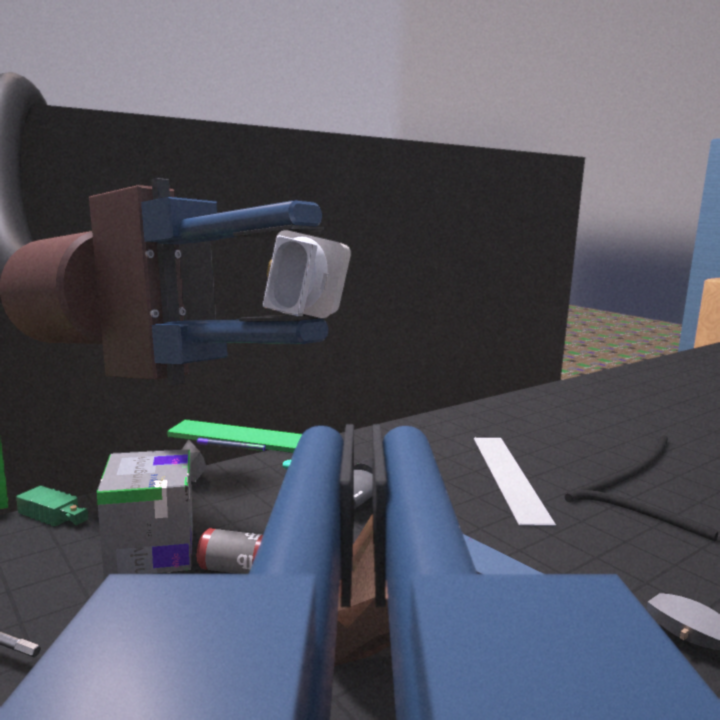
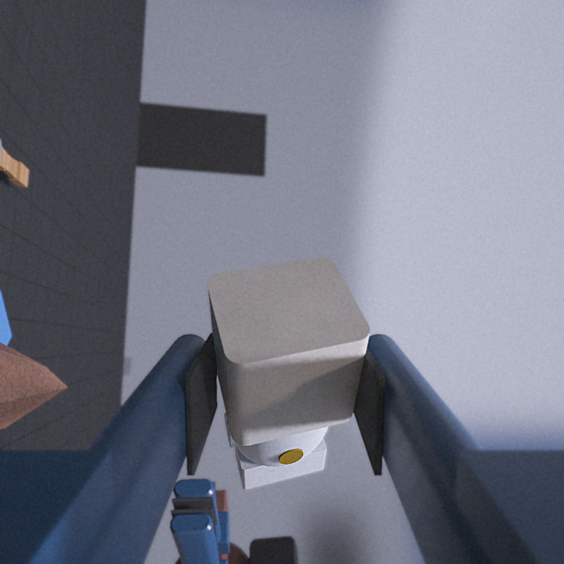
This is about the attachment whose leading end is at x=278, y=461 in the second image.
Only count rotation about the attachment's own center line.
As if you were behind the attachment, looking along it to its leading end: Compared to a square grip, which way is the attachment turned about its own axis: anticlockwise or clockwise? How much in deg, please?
anticlockwise, 16 degrees
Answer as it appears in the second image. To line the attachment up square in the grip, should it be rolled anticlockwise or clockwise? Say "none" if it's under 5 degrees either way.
clockwise
